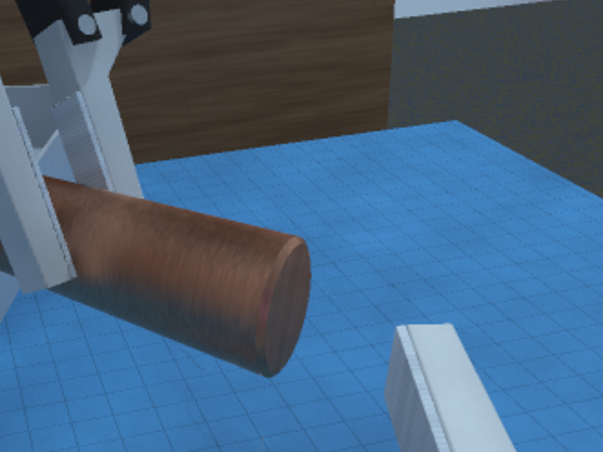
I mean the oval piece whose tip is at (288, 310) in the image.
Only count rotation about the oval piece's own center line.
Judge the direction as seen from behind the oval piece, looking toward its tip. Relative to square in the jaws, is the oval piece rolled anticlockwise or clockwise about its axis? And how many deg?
anticlockwise, 21°

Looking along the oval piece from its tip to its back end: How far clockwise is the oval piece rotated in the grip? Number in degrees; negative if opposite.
21
